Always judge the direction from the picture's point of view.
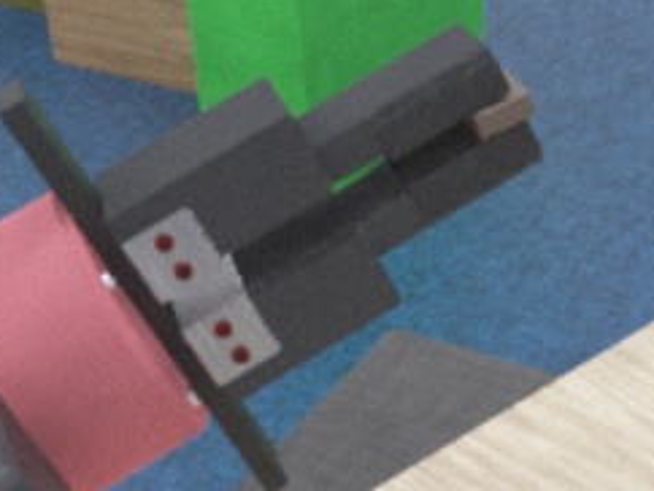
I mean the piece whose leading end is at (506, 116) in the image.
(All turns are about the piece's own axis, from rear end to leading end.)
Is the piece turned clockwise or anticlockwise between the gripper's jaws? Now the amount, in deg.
Clockwise, 6 deg
